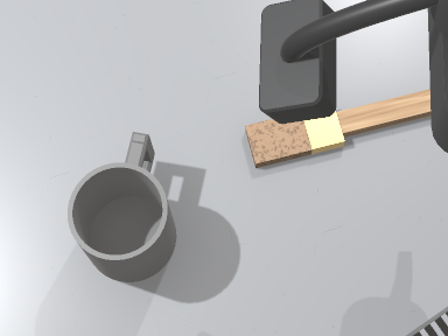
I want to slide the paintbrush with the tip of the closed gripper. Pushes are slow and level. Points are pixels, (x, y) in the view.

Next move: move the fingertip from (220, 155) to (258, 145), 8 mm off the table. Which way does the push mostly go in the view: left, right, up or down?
right

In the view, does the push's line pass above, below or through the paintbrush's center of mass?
Through it

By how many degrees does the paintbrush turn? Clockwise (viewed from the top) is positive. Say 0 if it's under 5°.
0
